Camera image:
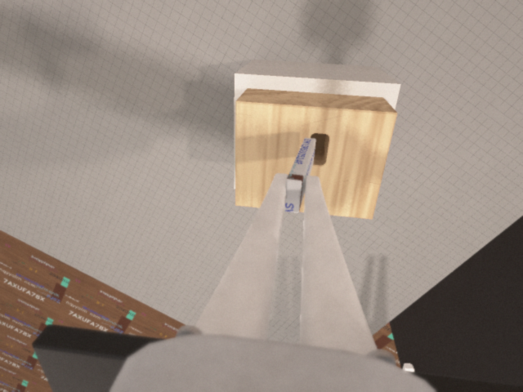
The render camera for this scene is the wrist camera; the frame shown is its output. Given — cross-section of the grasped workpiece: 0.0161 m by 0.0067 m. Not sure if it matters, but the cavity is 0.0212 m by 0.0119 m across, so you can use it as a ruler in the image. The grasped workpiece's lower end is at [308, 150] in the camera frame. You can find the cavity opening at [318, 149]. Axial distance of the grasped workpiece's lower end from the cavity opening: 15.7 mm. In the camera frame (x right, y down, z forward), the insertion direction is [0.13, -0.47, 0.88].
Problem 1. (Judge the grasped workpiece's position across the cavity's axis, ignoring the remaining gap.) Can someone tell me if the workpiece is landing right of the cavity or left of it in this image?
It's landing left of it.
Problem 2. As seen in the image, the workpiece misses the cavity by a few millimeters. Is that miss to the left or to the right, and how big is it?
To the left, 6 mm
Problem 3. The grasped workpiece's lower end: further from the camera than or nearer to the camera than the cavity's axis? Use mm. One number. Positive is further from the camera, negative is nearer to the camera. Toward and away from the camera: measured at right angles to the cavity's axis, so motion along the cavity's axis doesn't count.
-5
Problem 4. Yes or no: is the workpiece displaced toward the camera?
Yes
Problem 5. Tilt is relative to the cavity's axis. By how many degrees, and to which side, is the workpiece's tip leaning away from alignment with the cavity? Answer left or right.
7 degrees, right
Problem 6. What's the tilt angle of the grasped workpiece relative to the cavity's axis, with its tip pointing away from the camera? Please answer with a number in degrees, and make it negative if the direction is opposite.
1
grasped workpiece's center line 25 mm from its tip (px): [303, 166]
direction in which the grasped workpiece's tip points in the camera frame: [0.24, -0.45, 0.86]
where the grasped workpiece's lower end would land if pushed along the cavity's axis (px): [309, 142]
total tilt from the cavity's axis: 7°
